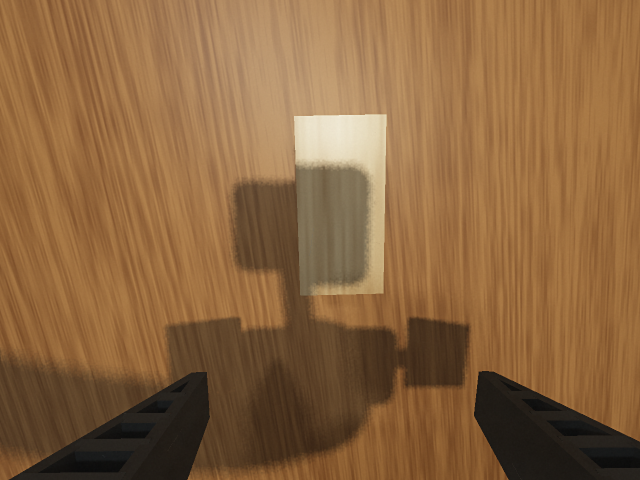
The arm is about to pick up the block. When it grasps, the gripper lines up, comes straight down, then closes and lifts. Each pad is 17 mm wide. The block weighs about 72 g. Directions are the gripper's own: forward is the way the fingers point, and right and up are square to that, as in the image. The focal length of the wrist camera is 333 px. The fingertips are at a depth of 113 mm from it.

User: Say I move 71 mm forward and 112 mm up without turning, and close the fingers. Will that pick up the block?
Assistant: No
